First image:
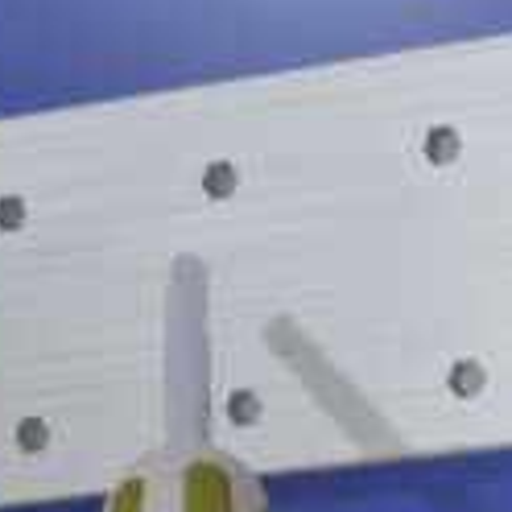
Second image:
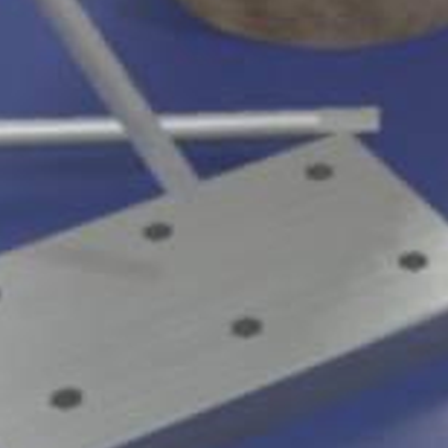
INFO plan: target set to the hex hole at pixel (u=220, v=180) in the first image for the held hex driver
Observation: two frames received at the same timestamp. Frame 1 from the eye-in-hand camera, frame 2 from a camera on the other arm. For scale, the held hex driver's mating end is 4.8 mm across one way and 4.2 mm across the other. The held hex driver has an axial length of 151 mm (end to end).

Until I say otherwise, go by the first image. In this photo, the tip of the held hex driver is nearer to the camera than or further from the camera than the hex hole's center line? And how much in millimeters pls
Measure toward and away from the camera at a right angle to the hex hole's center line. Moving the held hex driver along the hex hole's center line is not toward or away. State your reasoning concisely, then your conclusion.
The first image: tip at x=187, y=270, hex hole at x=220, y=180
The second image: tip at x=191, y=199, hex hole at x=246, y=327
Let g be the gap along the axis, d the offset away from the first image's camera, and s the offset downward in the first image
s ≈ 11.3 mm
In the first image it looks 0.6 mm out along the axis: 0.39 g + 0.92 d - 0.04 s = 0.6
In the second image it looks 18.8 mm out along the axis: 0.79 g + 0.03 d + 0.62 s = 18.8
Solving: g = 15.1 mm, d = -5.3 mm
Answer: 5.3 mm nearer
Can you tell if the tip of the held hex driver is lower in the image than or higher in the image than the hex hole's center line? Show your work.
Tip at x=187, y=270, hex hole at x=220, y=180
Gap along the axis ≈ 15.3 mm
Pushed straight in, it lands at x=234, y=280
Its miss has a component of 93.0 px toward the bottom of the picture
Scale that way ≈ 8.22 px/mm
Offset = 93.0 / 8.22 = 11.3 mm
Answer: Lower
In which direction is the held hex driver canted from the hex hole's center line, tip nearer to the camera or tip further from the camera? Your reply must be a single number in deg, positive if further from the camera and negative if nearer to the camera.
27
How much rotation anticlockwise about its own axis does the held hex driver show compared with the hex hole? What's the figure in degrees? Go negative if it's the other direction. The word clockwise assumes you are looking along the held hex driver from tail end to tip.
-2
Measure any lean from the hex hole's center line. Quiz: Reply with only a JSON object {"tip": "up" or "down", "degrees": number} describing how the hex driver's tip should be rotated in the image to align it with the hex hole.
{"tip": "down", "degrees": 13}
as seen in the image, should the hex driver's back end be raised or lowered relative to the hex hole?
it should be raised.
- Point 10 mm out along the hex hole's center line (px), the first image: x=189, y=170
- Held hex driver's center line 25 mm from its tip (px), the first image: x=187, y=330
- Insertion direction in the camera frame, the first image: [0.30, -0.03, 0.95]
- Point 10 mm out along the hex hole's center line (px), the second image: x=239, y=271
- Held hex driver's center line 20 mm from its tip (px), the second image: x=111, y=82
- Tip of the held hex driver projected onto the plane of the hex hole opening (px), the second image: x=202, y=284
